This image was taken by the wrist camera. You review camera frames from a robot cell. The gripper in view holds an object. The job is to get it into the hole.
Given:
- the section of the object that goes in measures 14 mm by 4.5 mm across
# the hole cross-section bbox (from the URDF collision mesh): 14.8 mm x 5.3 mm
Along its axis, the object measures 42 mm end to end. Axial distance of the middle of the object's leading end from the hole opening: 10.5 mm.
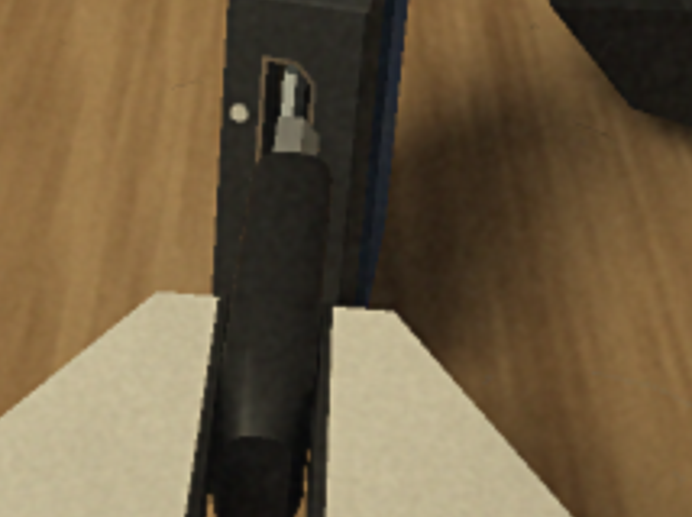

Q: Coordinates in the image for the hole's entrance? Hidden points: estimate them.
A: (285, 119)

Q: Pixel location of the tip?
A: (294, 170)

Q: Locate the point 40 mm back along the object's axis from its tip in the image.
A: (257, 471)

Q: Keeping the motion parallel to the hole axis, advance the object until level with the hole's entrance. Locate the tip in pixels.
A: (312, 115)

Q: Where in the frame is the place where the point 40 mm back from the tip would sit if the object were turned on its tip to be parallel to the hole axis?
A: (204, 459)

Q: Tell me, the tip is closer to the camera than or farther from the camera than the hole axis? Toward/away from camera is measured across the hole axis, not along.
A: Closer

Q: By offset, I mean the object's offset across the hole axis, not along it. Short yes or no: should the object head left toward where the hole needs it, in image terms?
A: Yes

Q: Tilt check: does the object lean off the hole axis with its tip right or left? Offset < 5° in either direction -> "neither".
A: Left

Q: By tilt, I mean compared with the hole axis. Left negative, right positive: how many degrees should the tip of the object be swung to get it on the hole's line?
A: 6°

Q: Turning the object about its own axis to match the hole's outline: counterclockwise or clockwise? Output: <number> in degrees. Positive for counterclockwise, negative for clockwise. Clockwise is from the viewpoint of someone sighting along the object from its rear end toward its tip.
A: +1

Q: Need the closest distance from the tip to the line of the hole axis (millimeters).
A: 3.2 mm
